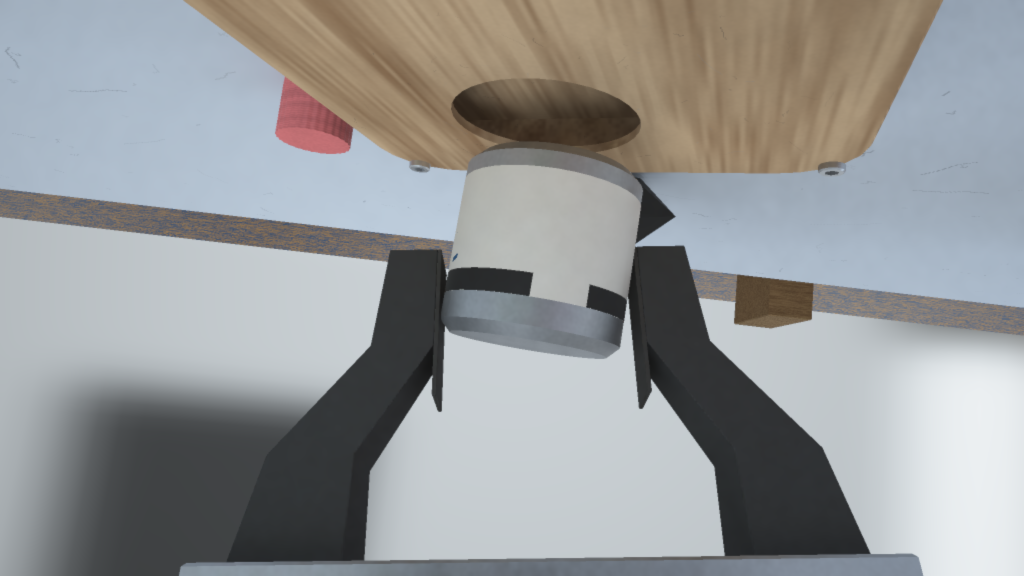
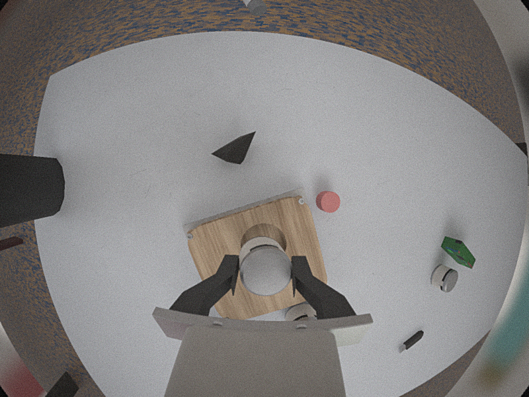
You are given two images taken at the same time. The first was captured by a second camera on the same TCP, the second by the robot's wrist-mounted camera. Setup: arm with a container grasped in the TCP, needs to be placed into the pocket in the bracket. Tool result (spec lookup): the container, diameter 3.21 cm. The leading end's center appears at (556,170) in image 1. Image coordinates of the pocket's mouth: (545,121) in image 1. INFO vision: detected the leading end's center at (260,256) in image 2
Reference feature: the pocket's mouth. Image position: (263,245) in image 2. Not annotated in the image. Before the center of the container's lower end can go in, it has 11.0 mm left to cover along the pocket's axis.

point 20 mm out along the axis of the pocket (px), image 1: (534,222)
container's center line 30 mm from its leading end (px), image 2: (266,273)
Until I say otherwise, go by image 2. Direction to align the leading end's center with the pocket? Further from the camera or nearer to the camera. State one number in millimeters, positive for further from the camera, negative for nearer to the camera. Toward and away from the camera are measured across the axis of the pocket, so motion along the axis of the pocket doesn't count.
-3.6
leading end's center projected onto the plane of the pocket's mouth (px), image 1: (562,113)
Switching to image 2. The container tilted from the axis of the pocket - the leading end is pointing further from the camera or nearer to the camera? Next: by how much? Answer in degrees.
nearer, 1 deg
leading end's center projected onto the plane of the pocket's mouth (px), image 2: (259,251)
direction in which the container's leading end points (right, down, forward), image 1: [0.17, -0.98, 0.14]
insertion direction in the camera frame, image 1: [0.11, -0.98, 0.14]
